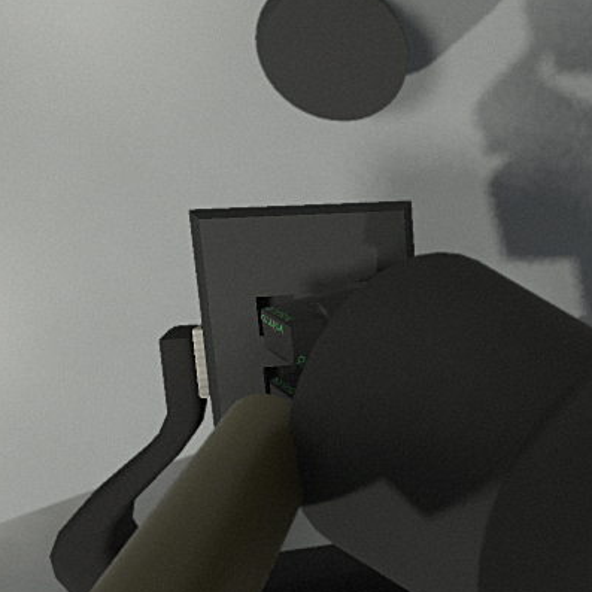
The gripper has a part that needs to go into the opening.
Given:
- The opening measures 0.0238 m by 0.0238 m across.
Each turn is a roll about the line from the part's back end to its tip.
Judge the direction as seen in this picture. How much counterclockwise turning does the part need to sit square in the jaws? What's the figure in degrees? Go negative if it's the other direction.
2
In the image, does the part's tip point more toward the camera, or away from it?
away
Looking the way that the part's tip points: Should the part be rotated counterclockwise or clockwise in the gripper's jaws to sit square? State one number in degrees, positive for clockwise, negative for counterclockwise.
-2
